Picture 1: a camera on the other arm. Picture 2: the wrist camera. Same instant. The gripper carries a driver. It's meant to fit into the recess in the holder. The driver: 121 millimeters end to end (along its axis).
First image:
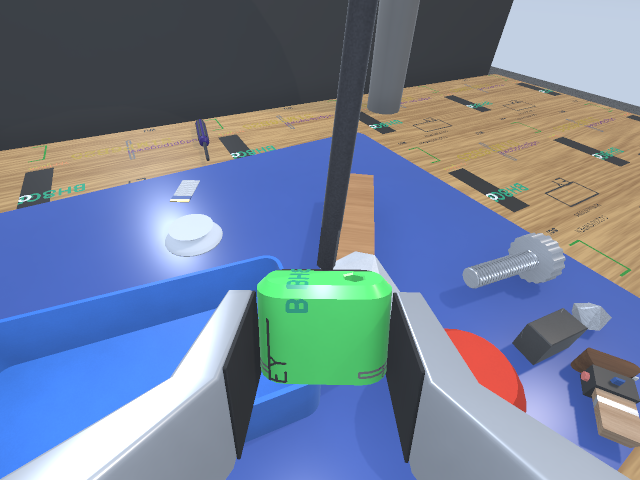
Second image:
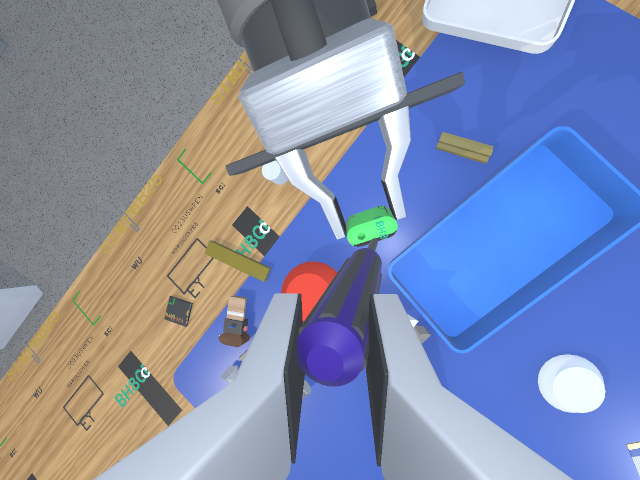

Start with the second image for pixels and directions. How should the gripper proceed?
Tilt the driver's tail end 7° to the right and 16° further from the camera, pivoting on its leading end. Roll it 19° anticlockwise, as seen from its tail end. Move the driver 6.1 mm to the left and 4.1 mm nearer to the camera. Then slide it straight in.

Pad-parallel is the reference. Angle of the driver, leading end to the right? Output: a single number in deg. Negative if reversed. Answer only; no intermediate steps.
11
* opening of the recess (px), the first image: (354, 277)
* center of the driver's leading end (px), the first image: (325, 266)
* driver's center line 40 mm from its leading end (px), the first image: (355, 54)
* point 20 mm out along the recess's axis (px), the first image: (357, 177)
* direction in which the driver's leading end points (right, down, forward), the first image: [-0.10, 0.85, 0.52]
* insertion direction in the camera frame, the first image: [-0.01, 0.96, 0.26]
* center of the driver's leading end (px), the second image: (374, 241)
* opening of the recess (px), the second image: (361, 236)
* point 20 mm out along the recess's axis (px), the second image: (364, 253)
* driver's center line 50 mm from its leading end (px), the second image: (365, 263)
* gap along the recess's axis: 0.6 mm
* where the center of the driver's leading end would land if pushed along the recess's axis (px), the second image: (374, 240)
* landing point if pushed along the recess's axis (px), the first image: (325, 268)
